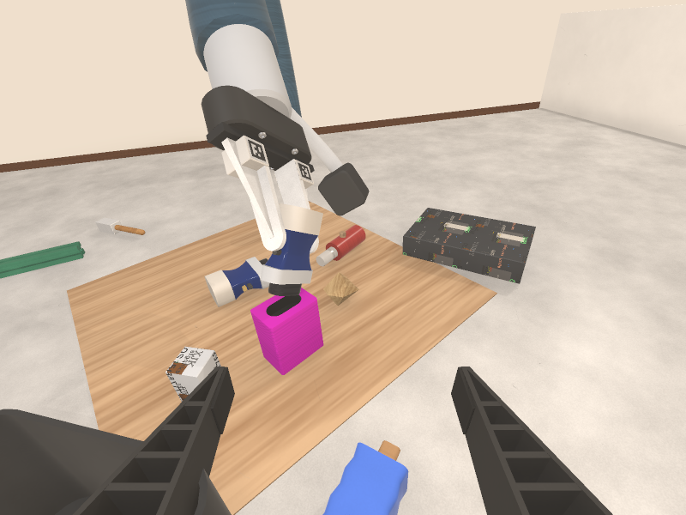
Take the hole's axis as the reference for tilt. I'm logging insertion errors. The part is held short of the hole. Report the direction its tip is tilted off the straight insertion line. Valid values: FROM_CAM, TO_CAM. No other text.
TO_CAM
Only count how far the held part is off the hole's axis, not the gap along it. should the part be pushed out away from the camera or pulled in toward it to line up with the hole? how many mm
pulled in toward the camera, 3 mm
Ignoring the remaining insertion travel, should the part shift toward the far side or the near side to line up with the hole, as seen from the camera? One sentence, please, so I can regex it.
It should shift toward the near side.
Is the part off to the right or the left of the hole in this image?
The right
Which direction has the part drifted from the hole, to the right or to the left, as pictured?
It has drifted to the right.
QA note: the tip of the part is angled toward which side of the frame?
Left
